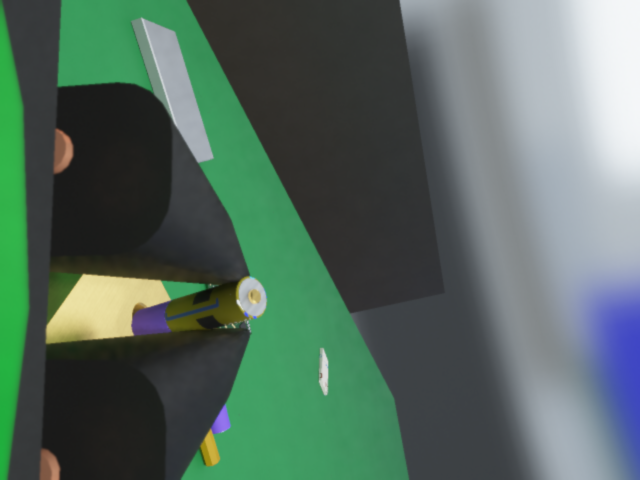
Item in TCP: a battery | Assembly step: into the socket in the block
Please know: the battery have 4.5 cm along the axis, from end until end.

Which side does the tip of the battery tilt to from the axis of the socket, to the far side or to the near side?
far side

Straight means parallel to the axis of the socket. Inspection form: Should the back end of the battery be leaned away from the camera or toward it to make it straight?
The back end should be leaned 26° away from the camera.

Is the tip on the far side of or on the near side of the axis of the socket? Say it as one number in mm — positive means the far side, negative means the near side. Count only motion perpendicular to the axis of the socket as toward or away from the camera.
-17.1

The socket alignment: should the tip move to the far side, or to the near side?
far side
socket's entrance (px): (143, 322)
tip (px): (146, 326)
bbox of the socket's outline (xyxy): [132, 304, 152, 341]
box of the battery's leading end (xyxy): [131, 309, 160, 343]
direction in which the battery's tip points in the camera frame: [-0.78, 0.25, 0.58]
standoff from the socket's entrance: 9.9 mm
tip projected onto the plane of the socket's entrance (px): (115, 333)
